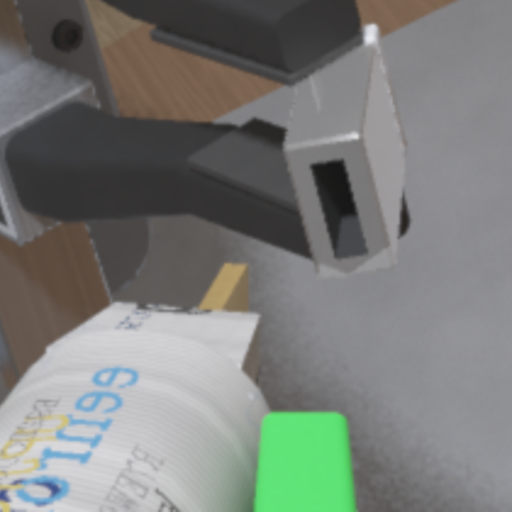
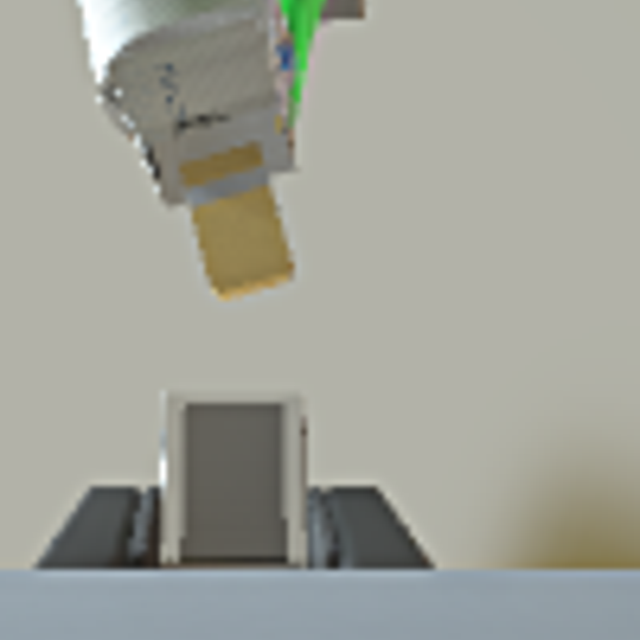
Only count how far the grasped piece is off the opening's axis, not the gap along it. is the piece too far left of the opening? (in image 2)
no
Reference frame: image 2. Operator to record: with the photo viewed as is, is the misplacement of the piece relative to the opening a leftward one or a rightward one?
Rightward
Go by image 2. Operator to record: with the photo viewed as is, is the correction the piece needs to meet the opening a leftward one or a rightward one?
Leftward
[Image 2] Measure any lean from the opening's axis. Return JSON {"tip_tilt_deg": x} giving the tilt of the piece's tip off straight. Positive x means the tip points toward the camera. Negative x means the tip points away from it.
{"tip_tilt_deg": -2.6}
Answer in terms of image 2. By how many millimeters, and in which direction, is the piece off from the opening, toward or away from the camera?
8.9 mm toward the camera
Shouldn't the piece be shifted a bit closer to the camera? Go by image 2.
No
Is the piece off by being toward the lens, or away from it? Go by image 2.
Toward the lens, 8.9 mm.
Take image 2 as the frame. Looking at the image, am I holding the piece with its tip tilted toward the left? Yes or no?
No
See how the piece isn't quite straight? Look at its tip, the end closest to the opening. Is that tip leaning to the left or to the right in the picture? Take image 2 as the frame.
Right
